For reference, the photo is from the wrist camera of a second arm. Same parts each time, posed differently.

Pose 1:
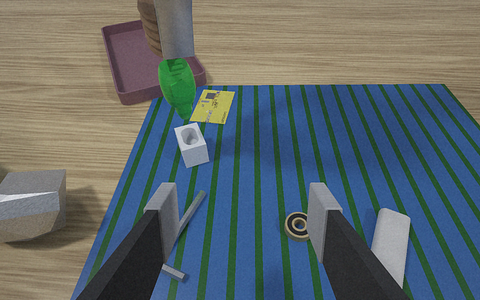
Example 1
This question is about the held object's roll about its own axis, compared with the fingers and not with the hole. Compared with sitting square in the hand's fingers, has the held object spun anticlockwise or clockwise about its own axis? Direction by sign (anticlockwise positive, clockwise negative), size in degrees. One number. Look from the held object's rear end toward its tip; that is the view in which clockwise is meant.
0.0
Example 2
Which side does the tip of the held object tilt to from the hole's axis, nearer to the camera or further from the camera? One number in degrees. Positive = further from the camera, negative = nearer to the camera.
0.0
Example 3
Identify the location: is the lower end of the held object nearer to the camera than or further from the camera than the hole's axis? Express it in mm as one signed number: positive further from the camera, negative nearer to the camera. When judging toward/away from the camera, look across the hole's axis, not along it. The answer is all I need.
0
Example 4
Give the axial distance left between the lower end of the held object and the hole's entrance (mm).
26

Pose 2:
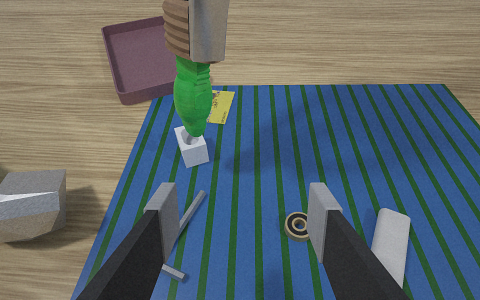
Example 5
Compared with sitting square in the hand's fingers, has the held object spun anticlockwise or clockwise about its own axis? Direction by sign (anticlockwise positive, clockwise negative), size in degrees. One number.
+17.9
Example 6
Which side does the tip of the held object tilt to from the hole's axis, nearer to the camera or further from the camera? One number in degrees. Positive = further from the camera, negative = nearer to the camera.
-8.0
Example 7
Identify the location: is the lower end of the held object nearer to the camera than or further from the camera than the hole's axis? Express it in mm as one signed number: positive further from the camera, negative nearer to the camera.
-27
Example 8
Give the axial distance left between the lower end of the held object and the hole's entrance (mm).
27

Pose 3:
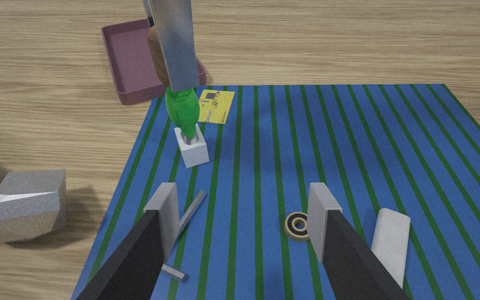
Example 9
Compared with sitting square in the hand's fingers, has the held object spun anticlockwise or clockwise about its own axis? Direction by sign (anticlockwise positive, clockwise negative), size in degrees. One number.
0.0
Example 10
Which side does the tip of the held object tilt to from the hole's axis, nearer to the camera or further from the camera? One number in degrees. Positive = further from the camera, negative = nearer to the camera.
0.0
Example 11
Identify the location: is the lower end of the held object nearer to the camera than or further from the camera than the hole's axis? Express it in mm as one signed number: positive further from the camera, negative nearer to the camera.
0
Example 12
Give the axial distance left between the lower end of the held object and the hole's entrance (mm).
4

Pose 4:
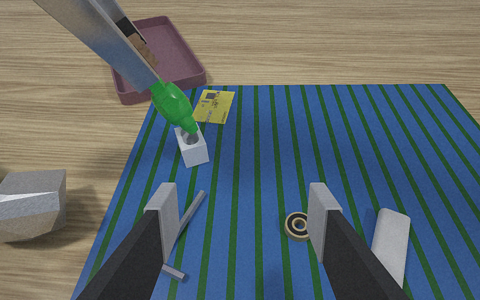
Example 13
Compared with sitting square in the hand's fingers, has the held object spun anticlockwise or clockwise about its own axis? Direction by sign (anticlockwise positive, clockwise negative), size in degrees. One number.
+4.7
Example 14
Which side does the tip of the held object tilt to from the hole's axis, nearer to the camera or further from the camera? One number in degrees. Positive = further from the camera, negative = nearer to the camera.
-20.0
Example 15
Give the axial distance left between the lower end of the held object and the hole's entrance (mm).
6

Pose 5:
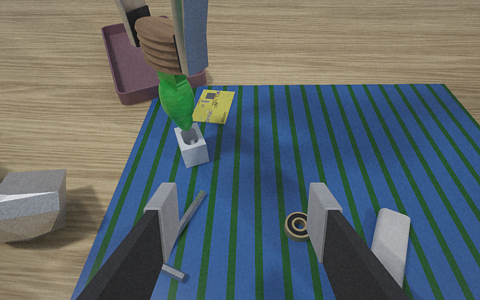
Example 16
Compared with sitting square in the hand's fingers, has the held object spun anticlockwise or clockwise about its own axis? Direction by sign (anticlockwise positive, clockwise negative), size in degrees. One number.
-3.1
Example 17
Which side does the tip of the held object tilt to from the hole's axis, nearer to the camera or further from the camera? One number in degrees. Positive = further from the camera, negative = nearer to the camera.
-1.8
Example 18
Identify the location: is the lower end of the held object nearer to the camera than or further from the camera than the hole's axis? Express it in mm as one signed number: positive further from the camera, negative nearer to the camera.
+5
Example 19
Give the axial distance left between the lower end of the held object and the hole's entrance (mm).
8

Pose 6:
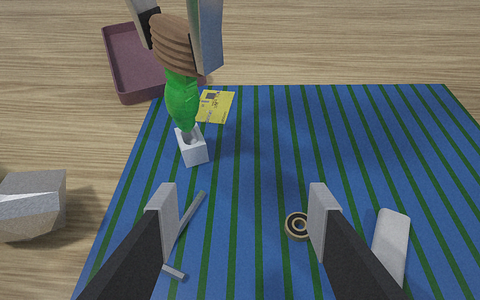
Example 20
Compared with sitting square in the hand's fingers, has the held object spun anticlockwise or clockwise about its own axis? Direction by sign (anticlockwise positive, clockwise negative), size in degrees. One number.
-1.7
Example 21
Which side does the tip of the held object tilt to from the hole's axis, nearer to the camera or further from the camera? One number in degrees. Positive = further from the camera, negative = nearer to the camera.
-0.1
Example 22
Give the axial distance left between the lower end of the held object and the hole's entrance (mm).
10

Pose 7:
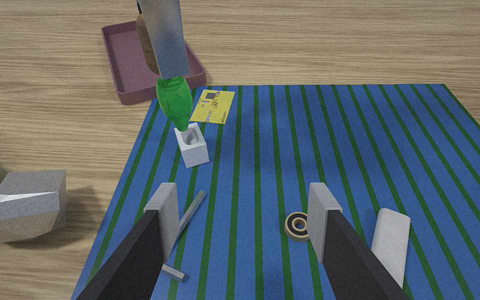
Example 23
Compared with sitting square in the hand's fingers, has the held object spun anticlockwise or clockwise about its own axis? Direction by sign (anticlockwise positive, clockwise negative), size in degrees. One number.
0.0
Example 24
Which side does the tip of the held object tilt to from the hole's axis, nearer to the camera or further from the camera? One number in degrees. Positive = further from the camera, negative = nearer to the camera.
-1.2
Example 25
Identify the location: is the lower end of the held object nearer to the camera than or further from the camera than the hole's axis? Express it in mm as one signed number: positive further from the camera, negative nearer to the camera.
0
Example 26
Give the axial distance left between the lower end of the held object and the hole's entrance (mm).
13

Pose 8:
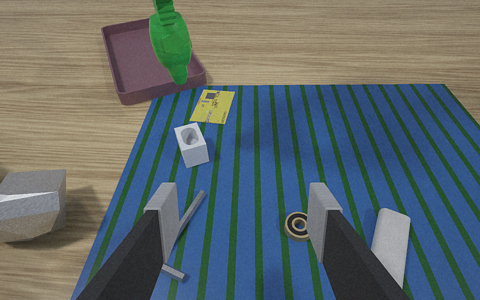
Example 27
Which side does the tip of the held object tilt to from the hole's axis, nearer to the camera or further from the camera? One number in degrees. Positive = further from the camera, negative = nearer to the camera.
-2.1
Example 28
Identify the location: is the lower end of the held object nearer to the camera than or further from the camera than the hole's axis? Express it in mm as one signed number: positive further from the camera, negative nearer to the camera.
+1
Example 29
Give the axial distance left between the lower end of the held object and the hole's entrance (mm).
59
